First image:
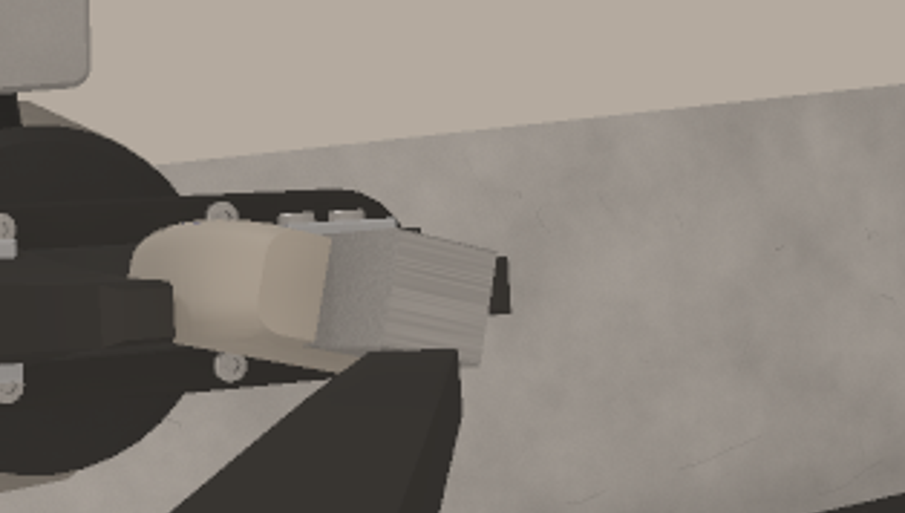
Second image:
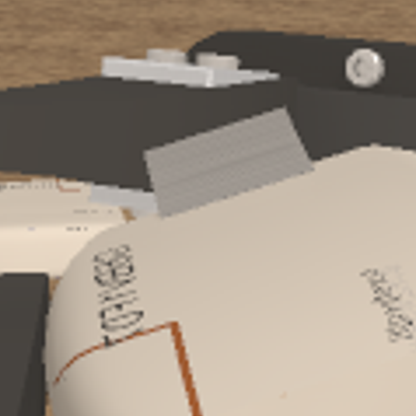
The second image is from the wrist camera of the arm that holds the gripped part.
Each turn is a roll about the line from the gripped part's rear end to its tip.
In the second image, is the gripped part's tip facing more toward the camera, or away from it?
away

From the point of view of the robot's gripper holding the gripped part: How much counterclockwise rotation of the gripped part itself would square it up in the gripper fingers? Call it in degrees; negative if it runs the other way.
-14

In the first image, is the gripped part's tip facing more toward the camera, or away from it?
toward

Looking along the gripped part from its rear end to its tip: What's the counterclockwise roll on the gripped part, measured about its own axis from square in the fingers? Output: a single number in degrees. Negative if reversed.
14

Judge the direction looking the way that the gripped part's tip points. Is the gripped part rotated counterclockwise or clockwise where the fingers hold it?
counterclockwise
